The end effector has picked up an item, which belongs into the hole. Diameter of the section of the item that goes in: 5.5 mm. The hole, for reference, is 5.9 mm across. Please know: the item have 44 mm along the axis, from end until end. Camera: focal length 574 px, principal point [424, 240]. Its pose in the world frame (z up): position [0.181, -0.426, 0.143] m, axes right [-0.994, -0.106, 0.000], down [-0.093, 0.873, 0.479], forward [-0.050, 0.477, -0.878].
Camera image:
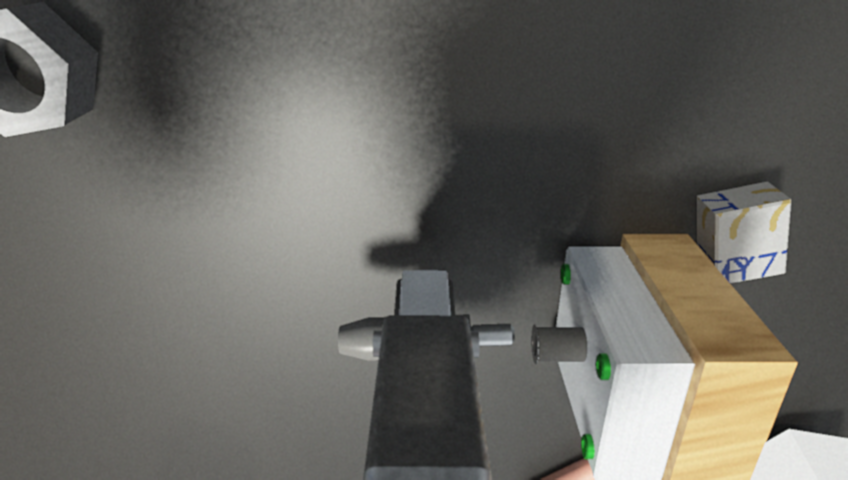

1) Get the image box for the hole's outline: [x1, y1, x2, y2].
[532, 332, 537, 356]

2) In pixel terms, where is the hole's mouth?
[535, 344]

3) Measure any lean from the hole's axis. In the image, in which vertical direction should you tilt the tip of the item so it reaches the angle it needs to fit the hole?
Down

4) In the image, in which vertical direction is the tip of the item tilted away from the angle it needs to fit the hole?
Up

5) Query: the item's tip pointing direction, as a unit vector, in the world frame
[-0.99, -0.15, 0.00]

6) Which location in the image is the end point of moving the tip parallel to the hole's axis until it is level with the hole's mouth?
[534, 334]

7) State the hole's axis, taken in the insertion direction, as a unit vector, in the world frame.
[-0.99, -0.11, 0.00]

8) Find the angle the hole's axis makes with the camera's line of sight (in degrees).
79°

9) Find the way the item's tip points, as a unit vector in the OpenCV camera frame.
[1.00, -0.03, -0.02]

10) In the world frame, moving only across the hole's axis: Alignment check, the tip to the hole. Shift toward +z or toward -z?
+z

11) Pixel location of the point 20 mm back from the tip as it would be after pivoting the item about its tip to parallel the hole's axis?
[434, 334]

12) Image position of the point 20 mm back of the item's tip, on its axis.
[434, 336]

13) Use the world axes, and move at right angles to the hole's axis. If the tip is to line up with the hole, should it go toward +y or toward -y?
+y

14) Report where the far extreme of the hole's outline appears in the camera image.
[532, 344]

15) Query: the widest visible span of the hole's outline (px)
24 px

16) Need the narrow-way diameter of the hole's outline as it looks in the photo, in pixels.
4 px

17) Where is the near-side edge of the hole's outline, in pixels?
[537, 344]
